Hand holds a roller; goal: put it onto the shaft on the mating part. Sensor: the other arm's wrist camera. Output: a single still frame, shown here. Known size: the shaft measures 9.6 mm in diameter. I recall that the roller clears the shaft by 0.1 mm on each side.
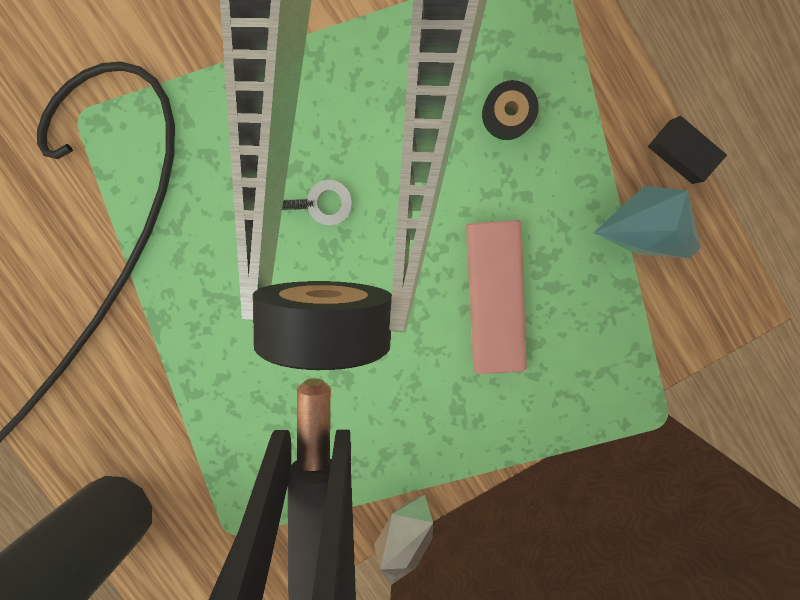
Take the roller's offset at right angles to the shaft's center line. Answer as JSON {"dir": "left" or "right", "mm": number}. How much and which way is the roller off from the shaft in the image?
{"dir": "right", "mm": 2.6}

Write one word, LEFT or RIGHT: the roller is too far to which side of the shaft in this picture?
RIGHT
